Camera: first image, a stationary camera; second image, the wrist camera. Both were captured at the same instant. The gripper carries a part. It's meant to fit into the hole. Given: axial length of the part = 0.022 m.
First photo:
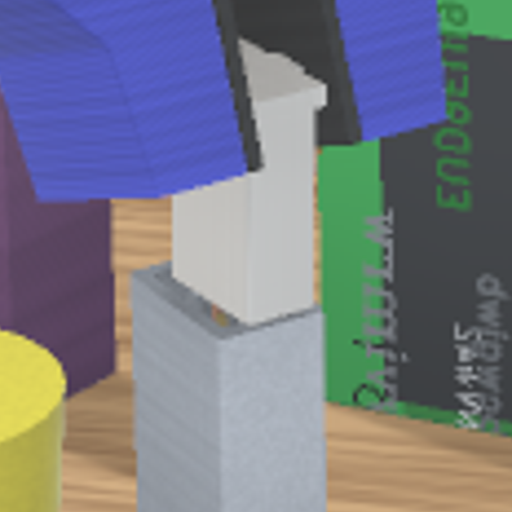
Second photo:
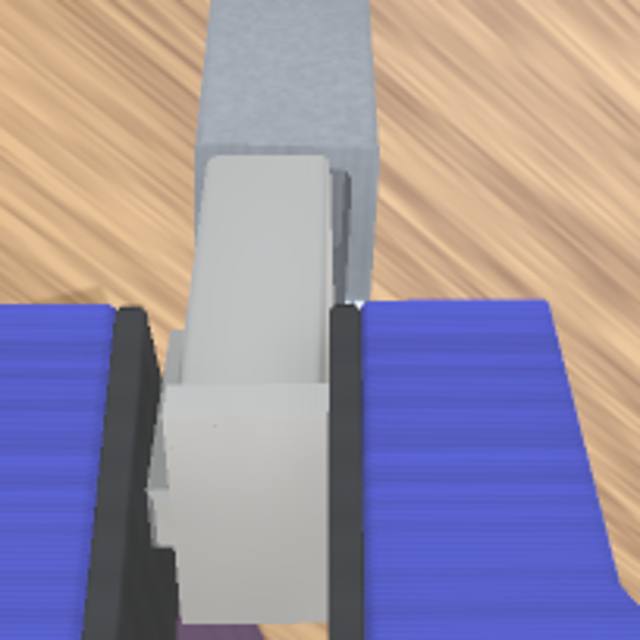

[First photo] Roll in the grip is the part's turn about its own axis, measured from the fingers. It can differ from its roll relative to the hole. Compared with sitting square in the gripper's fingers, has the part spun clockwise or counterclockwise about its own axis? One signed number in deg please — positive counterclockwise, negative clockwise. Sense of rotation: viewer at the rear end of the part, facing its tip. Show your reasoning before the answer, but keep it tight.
Across its tip, its midline runs from (207, 302) to (275, 282)
Square in the fingers, that would run from (207, 302) to (275, 282)
So it's rolled about 0°
Final answer: 0
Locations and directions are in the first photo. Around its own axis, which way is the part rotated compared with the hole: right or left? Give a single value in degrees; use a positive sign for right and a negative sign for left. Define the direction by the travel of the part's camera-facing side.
4
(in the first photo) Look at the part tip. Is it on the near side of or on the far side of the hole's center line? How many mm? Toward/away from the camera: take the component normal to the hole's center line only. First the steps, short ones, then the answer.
The first photo: tip at (241, 292), hole at (225, 291)
The second photo: tip at (272, 238), hole at (283, 255)
Let g be the gap along the axis, d the offset away from the first photo's camera, and s the offset to the right in the first photo
s ≈ 1.5 mm
In the first photo it looks -0.2 mm out along the axis: 0.9 g + 0.43 d = -0.2
In the second photo it looks -0.8 mm across the axis (right is positive): -0.51 d - 0.86 s = -0.8
Solving: g = 0.2 mm, d = -1.0 mm
Final answer: 1.0 mm to the near side
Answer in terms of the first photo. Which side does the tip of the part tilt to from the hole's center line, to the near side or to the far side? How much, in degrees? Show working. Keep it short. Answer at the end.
Tip at (241, 292)
10 mm back along its center line: (242, 191)
If it were straight, that would be at (239, 192)
The difference has a component of 0.4 px to the far side
At about 4.6 px/mm, that's 0.4 / 4.6 = 0.1 mm
Its rear end leans asin(0.1 / 10) = 1° that way, so its tip points to the near side
Final answer: 1° to the near side
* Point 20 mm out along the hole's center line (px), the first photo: (220, 88)
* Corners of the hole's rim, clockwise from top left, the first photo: (150, 274), (225, 253), (302, 307), (225, 329)
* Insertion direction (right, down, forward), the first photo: [0.03, 0.96, 0.28]
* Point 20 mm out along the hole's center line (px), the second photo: (278, 512)
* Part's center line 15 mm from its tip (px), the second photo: (259, 418)
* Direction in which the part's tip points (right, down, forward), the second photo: [0.01, -0.45, 0.89]
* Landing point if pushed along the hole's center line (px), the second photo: (272, 235)
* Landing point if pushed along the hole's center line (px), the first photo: (241, 295)
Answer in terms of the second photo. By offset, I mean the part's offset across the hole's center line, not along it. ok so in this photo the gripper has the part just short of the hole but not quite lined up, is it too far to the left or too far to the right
too far to the left
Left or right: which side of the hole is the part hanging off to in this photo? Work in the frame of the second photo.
left
